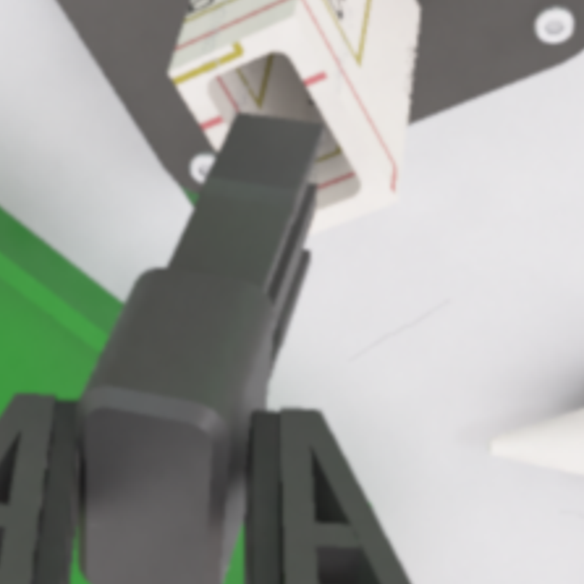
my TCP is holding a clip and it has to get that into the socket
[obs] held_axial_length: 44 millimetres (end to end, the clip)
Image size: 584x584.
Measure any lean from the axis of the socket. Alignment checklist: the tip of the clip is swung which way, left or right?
right
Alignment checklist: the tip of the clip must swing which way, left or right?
left
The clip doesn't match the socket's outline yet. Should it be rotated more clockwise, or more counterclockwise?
It should be rotated more counterclockwise.
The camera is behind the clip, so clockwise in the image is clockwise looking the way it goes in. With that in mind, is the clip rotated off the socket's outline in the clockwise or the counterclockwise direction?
It's rotated off in the clockwise direction.
